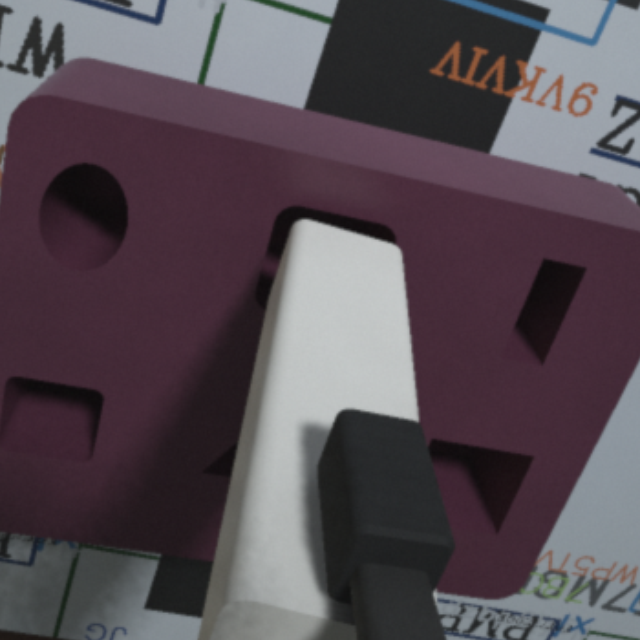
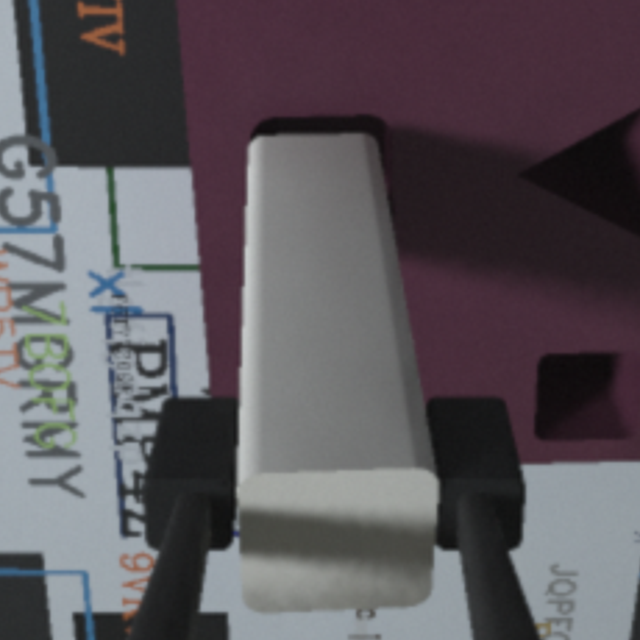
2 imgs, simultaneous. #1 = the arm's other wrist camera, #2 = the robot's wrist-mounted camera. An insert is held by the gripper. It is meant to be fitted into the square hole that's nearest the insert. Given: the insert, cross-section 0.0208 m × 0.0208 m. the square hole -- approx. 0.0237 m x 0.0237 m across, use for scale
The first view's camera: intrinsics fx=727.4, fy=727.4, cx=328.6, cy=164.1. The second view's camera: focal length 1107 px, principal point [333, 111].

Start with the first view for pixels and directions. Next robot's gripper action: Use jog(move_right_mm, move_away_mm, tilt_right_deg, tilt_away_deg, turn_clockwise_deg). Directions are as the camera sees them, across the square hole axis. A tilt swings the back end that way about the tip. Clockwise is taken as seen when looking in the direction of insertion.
jog(-1.5, 1.0, 6, 0, -2)
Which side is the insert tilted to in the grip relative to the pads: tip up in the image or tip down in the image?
Up
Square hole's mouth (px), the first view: [324, 268]
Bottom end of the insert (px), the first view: [334, 279]
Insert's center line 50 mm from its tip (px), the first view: [319, 500]
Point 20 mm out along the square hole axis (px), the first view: [331, 330]
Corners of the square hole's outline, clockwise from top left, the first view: [279, 201], [401, 228], [366, 330], [250, 308]
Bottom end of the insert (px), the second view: [313, 190]
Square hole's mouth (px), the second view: [322, 180]
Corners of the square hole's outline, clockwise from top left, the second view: [248, 118], [392, 113], [393, 240], [256, 244]
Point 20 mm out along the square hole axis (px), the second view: [322, 237]
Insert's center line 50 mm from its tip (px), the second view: [328, 400]
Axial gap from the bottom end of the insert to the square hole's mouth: 0.58 cm
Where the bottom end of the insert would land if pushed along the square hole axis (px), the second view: [314, 175]
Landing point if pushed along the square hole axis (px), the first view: [331, 263]
